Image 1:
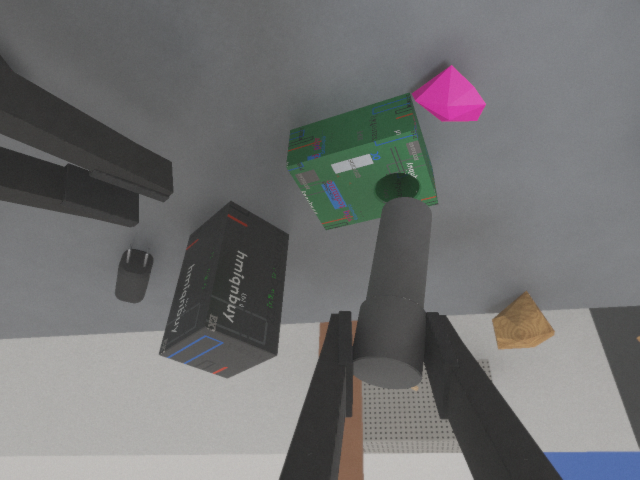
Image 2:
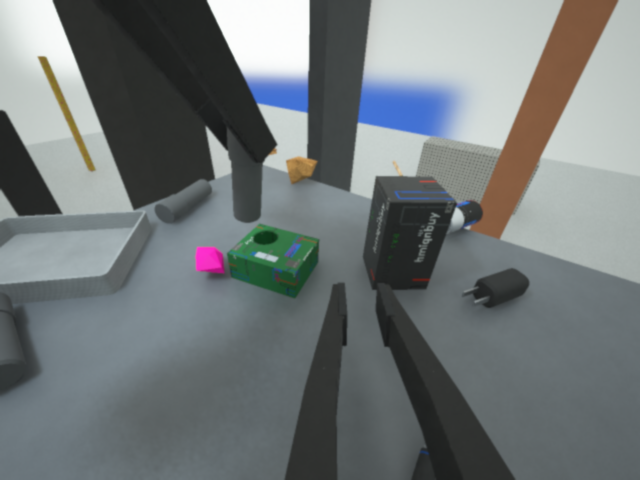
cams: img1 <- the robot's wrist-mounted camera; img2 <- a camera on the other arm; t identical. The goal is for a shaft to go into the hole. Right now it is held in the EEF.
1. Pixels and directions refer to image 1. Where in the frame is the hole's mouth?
(397, 189)
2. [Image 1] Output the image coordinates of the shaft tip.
(407, 211)
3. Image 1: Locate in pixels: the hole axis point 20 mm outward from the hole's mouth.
(399, 216)
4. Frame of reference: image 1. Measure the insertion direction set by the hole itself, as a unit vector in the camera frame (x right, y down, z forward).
[0.04, -0.79, 0.62]
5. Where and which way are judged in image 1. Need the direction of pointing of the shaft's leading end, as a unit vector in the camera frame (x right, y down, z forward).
[0.21, -0.77, 0.60]
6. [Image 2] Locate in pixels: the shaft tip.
(247, 215)
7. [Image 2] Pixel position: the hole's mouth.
(265, 237)
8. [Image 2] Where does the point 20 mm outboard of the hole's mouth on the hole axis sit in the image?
(264, 220)
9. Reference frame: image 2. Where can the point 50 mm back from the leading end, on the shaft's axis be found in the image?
(247, 167)
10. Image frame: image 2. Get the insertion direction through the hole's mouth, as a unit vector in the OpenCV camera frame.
[-0.04, 0.82, 0.58]
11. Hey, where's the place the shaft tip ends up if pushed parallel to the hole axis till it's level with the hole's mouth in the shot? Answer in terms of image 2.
(250, 243)
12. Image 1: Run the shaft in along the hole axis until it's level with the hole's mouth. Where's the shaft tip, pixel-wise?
(402, 167)
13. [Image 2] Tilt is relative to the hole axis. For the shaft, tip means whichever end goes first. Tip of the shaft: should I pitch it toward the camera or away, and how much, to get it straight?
Toward, 8.5°
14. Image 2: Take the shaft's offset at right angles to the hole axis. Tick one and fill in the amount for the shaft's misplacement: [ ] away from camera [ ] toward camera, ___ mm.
Toward camera, 9.0 mm
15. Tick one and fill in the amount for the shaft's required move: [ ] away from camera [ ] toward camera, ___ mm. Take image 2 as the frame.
Away from camera, 9.0 mm
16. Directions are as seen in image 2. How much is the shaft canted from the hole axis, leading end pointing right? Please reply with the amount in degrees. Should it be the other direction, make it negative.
-5.5
